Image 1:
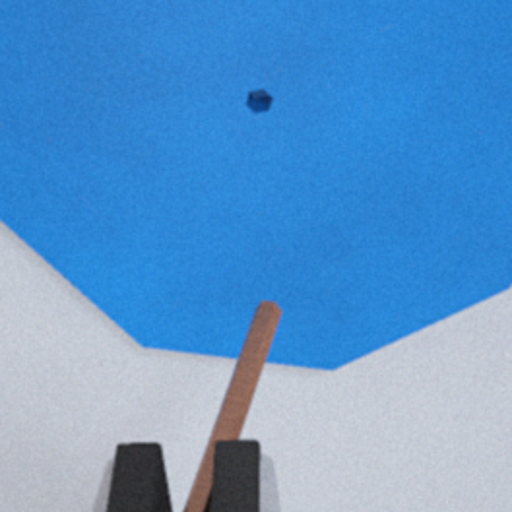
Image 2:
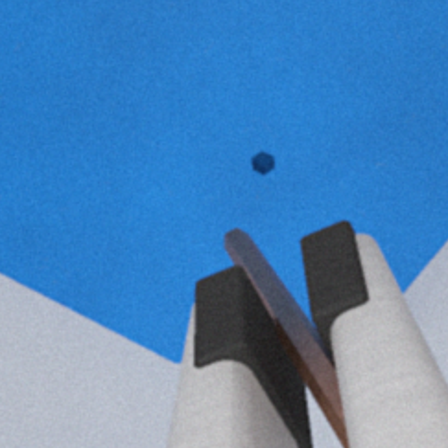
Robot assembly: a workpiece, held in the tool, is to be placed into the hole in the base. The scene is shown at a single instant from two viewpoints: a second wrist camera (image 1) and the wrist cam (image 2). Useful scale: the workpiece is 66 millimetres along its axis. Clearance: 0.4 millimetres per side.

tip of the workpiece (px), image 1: [269, 308]
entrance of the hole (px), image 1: [259, 101]
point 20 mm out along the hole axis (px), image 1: [259, 169]
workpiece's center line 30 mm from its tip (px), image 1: [213, 468]
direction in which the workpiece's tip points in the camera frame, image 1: [0.25, -0.80, 0.55]
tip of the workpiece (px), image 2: [235, 240]
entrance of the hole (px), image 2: [263, 163]
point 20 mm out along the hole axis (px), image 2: [263, 206]
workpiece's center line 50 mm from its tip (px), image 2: [332, 387]
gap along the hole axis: 45.1 mm
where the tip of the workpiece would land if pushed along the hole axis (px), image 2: [241, 133]
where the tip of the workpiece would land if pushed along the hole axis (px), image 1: [268, 136]
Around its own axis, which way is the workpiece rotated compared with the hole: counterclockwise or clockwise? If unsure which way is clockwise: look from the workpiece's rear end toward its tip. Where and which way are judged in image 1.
clockwise
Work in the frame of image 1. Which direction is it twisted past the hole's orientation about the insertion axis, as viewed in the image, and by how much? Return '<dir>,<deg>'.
clockwise,10
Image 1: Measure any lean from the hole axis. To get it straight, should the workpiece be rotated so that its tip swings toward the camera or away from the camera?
Away from the camera
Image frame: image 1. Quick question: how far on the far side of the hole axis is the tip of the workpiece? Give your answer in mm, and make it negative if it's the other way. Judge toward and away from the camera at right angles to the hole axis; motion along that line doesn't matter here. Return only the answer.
+7.0
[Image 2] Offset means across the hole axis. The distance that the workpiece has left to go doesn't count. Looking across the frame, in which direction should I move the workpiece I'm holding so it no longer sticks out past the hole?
To the right.
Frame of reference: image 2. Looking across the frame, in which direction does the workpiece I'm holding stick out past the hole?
To the left.
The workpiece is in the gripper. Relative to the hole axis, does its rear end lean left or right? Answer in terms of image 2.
right
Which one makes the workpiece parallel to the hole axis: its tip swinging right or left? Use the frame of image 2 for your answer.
right
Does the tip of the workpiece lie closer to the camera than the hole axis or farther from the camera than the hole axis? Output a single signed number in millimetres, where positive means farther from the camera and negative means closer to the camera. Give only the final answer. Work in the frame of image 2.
-5.7
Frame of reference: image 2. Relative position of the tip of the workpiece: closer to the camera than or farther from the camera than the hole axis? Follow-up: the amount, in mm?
closer, 5.7 mm
